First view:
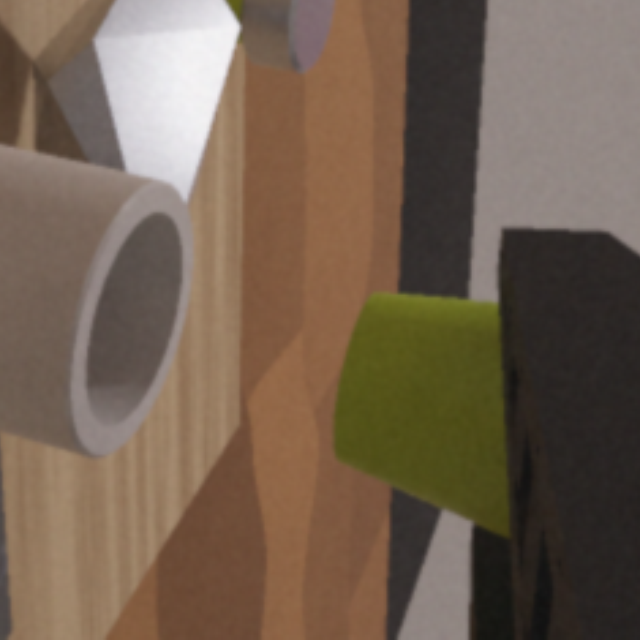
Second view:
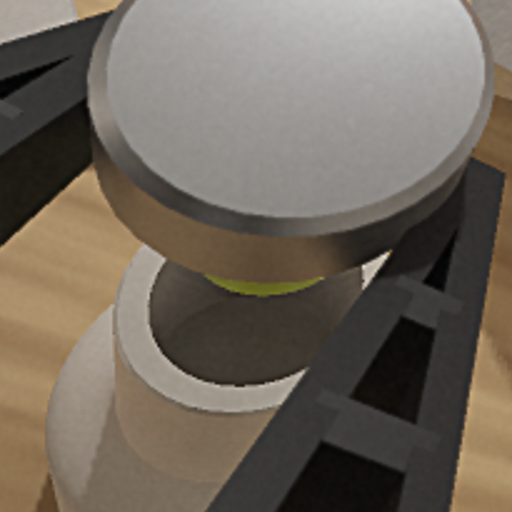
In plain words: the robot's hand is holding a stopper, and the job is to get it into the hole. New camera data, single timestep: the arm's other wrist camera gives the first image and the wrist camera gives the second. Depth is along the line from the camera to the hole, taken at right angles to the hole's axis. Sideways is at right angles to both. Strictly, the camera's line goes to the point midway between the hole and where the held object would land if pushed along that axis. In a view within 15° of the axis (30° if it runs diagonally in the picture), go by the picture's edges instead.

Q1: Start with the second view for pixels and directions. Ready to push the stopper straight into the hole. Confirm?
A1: Yes. It's lined up and straight, so guide it straight in.

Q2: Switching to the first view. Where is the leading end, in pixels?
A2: (360, 376)

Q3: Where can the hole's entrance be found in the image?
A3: (137, 317)

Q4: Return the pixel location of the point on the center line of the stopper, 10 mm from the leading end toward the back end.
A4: (476, 405)

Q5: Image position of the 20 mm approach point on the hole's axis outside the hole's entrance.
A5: (349, 371)

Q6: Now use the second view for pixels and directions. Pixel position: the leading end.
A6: (277, 219)

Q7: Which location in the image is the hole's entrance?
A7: (261, 292)

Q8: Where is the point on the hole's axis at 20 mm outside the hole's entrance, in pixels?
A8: (278, 221)

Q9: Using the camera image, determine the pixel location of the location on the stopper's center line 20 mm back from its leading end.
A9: (298, 125)

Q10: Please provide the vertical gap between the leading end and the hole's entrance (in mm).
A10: 21.0

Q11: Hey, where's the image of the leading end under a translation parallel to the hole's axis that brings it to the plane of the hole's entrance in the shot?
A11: (259, 295)

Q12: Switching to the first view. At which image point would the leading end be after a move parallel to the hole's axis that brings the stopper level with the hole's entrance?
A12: (136, 319)

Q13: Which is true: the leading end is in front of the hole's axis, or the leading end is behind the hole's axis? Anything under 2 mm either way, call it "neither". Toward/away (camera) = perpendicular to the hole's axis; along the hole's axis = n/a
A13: neither
